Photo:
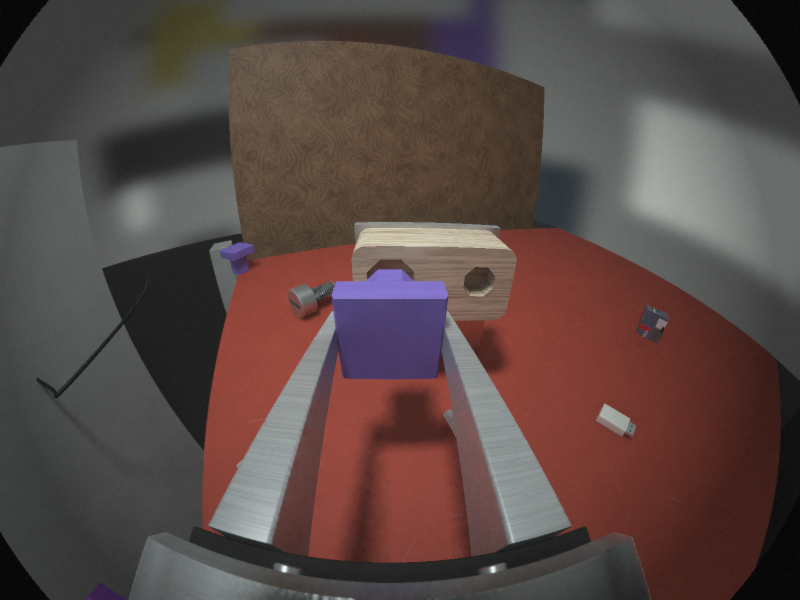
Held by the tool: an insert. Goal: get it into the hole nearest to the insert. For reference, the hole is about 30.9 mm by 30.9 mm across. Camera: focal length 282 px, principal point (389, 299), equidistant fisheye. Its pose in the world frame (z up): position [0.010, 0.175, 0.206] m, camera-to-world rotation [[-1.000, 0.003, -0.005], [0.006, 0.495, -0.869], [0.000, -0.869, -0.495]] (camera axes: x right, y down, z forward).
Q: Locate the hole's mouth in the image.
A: (390, 281)

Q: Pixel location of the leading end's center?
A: (389, 293)

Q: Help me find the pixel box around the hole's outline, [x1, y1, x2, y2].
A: [366, 259, 414, 302]

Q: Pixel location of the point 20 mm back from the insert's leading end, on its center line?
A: (389, 312)

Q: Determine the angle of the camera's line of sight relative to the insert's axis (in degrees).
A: 28

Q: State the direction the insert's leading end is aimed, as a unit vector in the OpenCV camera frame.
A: [0.00, -0.49, 0.87]

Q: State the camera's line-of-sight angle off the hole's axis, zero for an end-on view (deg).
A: 26

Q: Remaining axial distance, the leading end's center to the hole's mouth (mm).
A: 23.3 mm

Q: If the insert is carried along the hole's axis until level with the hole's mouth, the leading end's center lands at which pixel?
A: (389, 275)

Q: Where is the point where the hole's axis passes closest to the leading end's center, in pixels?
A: (390, 299)

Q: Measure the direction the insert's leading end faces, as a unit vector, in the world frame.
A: [-0.01, -1.00, 0.00]

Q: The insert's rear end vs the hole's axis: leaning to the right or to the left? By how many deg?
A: 0°

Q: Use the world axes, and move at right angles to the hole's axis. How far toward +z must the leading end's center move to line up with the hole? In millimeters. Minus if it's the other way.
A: -4.0

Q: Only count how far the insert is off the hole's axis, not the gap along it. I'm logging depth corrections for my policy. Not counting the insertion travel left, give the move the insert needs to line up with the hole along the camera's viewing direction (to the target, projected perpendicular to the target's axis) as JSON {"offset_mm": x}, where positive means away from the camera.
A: {"offset_mm": 4.0}

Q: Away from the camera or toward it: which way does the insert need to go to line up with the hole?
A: away

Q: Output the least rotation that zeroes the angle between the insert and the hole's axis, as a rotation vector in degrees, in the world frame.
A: [0, 0, 0]

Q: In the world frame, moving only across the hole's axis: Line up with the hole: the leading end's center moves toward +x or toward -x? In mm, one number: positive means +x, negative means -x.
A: -0.5
